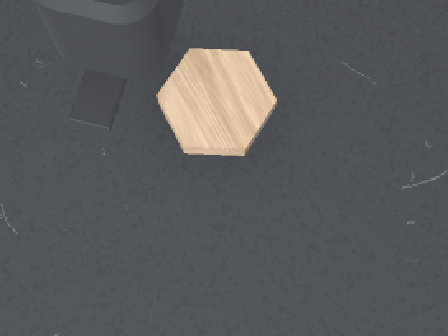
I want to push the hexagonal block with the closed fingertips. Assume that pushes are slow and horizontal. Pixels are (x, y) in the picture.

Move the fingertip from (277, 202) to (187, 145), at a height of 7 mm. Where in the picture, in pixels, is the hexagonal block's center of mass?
(216, 101)

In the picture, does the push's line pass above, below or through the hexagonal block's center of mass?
Below it

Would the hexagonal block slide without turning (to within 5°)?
No
